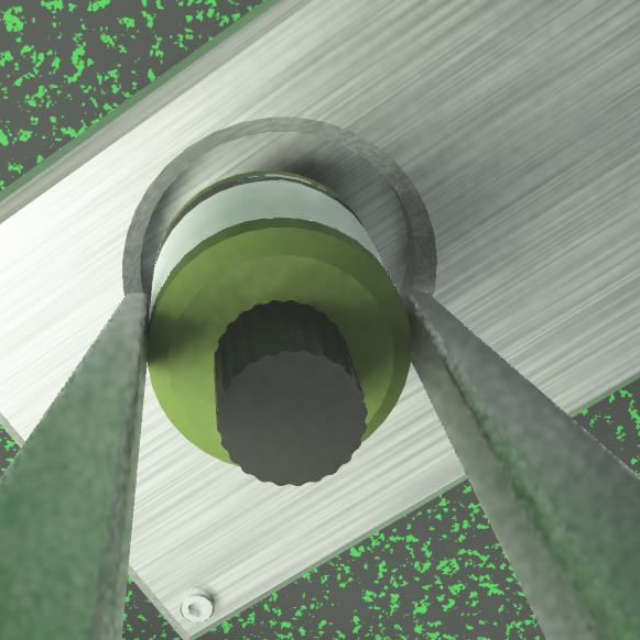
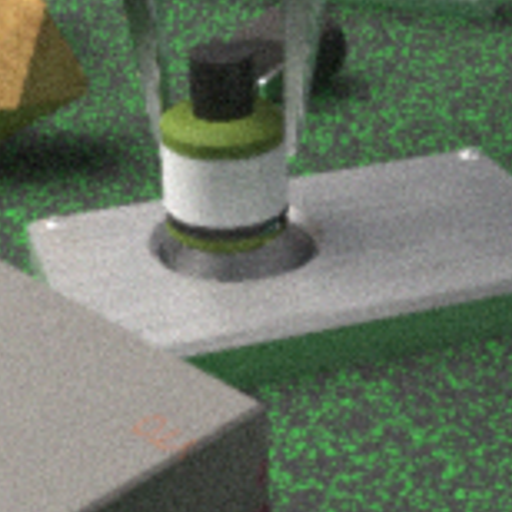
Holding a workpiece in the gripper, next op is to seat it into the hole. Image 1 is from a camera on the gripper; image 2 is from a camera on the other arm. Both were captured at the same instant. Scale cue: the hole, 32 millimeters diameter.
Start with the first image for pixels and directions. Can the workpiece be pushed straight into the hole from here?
Yes. It's lined up and straight, so guide it straight in.
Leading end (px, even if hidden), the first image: x=263, y=273
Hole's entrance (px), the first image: x=279, y=274
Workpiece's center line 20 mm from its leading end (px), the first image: x=276, y=338
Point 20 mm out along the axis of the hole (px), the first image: x=294, y=337
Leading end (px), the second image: x=227, y=230
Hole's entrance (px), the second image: x=236, y=238
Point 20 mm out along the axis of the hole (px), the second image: x=232, y=148
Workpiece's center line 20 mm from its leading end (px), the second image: x=224, y=139
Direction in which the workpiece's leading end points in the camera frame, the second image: [0.04, 0.89, 0.46]
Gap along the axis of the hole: 1 mm
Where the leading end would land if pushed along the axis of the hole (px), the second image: x=228, y=236
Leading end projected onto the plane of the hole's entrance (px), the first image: x=262, y=269
